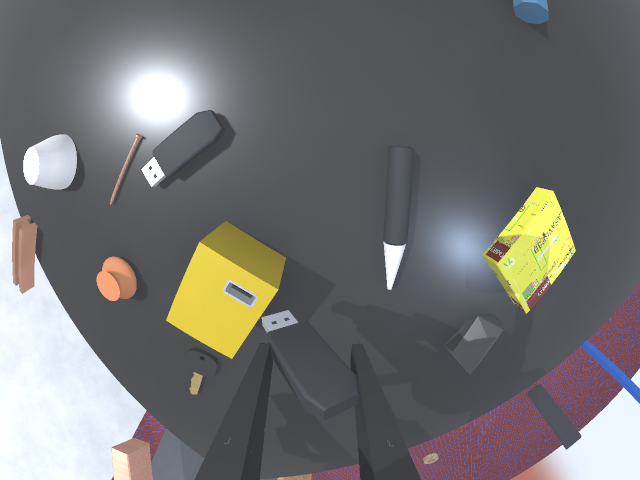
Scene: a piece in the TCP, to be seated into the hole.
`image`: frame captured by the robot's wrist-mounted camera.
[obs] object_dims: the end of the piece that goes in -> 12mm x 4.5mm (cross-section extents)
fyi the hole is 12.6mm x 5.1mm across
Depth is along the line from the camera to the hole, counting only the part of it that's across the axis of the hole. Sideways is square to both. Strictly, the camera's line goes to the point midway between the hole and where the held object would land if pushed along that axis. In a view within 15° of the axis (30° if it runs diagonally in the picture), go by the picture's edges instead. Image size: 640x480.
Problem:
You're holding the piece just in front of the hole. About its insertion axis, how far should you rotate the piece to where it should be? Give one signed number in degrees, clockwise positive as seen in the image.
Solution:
+33.3°
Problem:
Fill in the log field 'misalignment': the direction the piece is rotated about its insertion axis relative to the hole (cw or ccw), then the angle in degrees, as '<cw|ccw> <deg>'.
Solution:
ccw 33.3
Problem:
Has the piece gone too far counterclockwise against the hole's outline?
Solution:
Yes
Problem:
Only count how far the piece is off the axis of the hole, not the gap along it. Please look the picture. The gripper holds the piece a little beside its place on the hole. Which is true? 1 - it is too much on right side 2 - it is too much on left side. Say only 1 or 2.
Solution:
1
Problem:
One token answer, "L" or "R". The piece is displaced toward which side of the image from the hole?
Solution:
R
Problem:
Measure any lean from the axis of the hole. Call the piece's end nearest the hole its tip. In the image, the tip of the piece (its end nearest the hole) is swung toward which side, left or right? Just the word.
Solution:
left
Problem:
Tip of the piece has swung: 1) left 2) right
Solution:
1
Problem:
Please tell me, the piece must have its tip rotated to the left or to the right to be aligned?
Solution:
To the right.
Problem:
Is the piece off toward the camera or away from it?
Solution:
away
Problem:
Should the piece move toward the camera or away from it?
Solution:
toward
